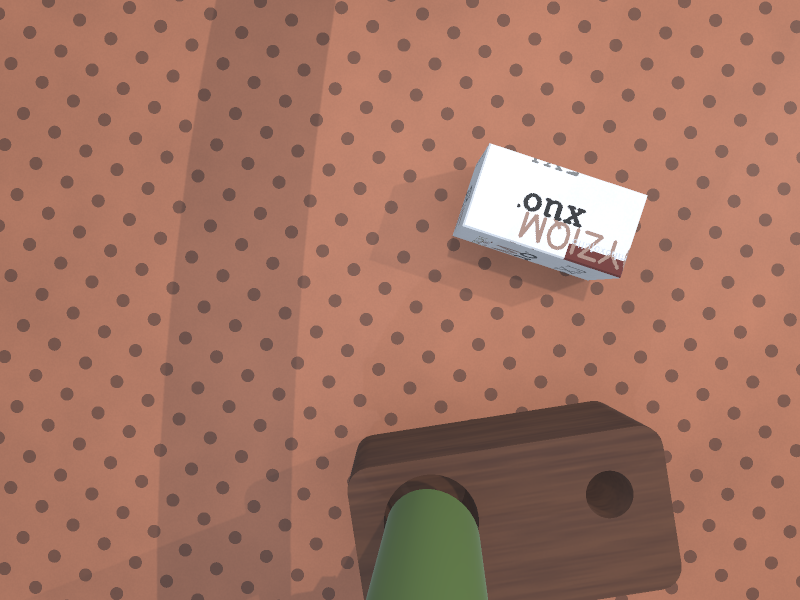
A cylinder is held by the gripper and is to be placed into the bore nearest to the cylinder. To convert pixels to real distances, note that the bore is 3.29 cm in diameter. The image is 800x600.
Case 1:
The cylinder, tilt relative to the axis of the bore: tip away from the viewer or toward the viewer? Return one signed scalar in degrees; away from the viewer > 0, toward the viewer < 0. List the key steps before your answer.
Tip at x=432, y=531
20 mm back along its center line: x=428, y=589
If it were straight, that would be at x=441, y=590
The difference has a component of 1.9 px toward the viewer
At about 3.78 px/mm, that's 1.9 / 3.78 = 0.5 mm
Its rear end leans asin(0.5 / 20) = 1° that way, so its tip points away from the viewer
Answer: 1
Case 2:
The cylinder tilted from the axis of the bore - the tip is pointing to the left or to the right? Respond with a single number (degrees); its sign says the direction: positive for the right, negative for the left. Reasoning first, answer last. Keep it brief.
Tip at x=432, y=531
20 mm back along its center line: x=428, y=589
If it were straight, that would be at x=441, y=590
The difference has a component of 12.4 px to the left
At about 3.78 px/mm, that's 12.4 / 3.78 = 3.3 mm
Its rear end leans asin(3.3 / 20) = 9° that way, so its tip points to the right
Answer: 9
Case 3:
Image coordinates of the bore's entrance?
x=431, y=522
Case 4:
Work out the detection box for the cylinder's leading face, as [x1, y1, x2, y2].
[392, 491, 472, 571]
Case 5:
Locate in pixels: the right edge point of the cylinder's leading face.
x=472, y=530
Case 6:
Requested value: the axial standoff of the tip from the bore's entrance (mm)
4.5 mm
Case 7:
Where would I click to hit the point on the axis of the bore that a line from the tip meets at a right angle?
x=433, y=532
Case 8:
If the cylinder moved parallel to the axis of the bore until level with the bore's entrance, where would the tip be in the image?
x=430, y=521
